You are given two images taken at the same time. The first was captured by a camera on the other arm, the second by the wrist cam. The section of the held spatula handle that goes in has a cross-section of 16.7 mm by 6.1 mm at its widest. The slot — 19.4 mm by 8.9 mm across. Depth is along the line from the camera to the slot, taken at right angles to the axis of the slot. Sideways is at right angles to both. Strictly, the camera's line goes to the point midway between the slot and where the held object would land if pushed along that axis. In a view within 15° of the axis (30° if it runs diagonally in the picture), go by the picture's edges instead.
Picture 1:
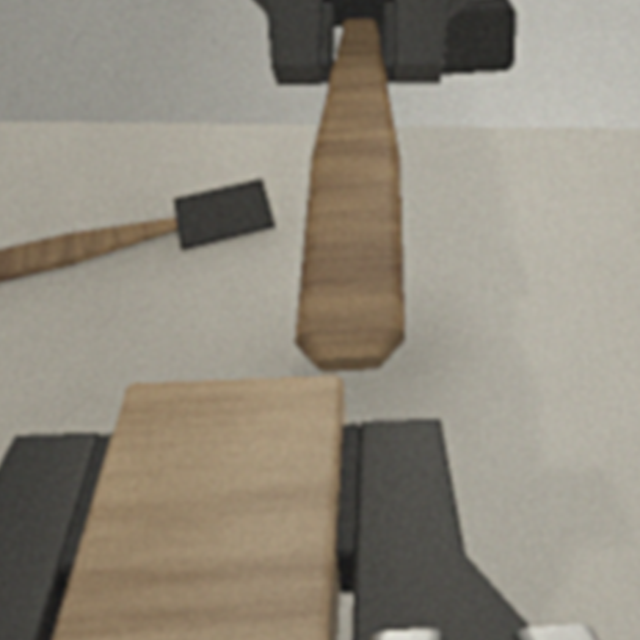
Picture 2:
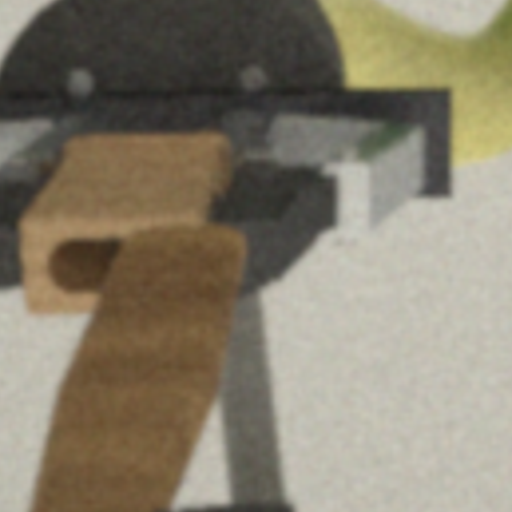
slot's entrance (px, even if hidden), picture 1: [242, 412]
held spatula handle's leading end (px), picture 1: [349, 364]
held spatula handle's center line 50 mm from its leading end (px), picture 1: [356, 127]
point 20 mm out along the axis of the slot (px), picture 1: [263, 284]
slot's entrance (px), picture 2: [112, 265]
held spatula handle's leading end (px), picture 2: [188, 237]
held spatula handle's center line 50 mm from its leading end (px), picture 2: [123, 438]
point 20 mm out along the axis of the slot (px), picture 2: [86, 322]
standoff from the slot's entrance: 12 mm
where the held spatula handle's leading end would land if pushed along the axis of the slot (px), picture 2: [197, 208]
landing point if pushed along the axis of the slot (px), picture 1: [345, 444]
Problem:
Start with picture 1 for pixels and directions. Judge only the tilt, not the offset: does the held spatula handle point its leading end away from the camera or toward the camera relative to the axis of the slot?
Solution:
away
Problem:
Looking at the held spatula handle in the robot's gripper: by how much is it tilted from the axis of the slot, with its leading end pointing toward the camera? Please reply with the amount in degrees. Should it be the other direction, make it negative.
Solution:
-2
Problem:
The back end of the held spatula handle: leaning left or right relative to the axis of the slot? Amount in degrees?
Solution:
left, 1°
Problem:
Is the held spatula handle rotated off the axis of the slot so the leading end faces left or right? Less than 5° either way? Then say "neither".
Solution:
neither
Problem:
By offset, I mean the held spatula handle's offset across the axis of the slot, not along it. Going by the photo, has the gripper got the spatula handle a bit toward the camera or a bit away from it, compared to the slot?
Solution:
A bit away from the camera, 7 mm.
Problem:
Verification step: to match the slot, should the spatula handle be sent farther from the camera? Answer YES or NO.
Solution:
NO
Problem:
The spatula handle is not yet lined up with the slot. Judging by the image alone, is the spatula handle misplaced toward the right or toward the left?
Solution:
Toward the right
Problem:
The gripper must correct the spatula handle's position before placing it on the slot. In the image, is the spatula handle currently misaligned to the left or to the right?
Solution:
To the right
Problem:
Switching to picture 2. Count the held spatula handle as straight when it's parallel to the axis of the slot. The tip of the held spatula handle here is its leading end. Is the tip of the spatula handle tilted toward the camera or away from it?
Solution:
toward
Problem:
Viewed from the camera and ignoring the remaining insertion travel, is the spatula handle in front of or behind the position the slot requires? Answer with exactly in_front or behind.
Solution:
in_front
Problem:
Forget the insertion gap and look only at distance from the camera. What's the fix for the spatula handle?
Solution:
Move it away from the camera.
